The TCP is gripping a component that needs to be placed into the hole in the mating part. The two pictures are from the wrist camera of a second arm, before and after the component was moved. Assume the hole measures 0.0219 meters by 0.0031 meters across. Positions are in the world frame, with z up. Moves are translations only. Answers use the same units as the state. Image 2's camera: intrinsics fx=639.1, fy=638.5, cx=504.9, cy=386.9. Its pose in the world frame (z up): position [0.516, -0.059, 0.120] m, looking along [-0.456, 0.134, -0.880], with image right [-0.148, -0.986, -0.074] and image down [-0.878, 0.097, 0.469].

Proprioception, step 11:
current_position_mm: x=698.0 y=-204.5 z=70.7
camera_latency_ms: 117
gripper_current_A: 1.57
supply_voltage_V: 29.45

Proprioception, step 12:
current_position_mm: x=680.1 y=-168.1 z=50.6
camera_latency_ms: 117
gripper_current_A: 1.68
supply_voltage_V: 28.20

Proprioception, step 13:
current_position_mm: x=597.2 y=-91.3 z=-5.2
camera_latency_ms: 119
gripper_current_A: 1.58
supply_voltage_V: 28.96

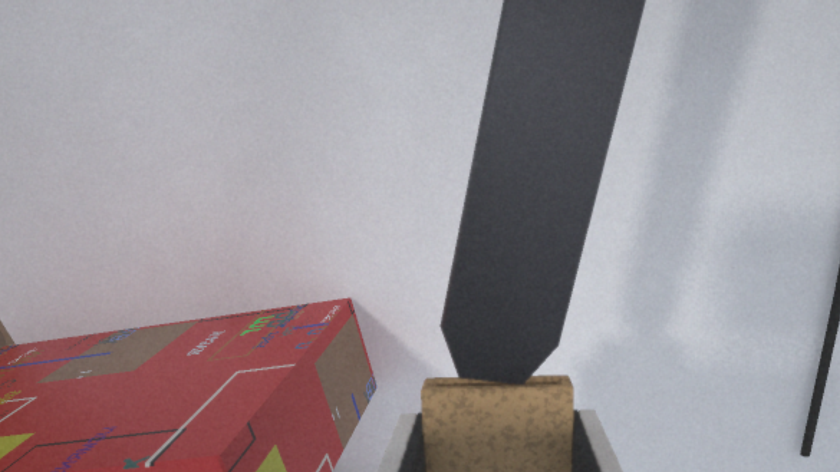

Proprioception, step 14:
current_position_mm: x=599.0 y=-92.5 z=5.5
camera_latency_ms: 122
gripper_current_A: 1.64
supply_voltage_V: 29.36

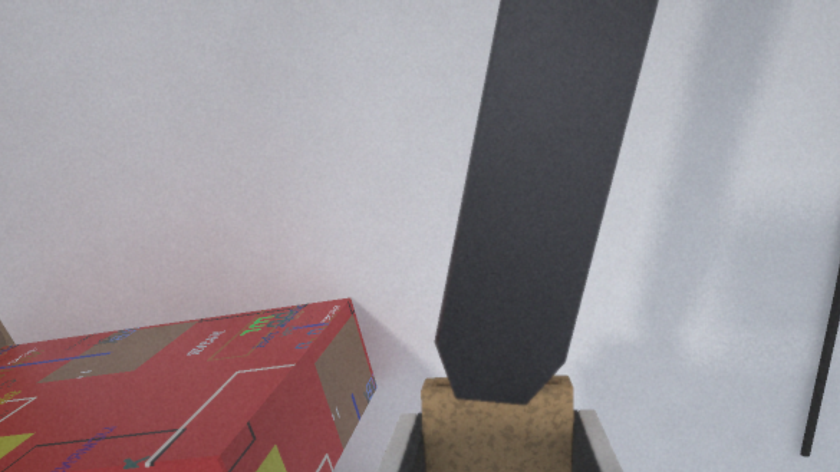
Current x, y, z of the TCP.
x=599.0 y=-92.5 z=5.5

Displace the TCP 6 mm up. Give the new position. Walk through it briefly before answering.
Now at x=599.0 y=-92.5 z=5.5
Move by x=0.0 y=0.0 z=6.0
x: 599.0 + 0.0 = 599.0
y: -92.5 + 0.0 = -92.5
z: 5.5 + 6.0 = 11.5
=> x=599.0 y=-92.5 z=11.5
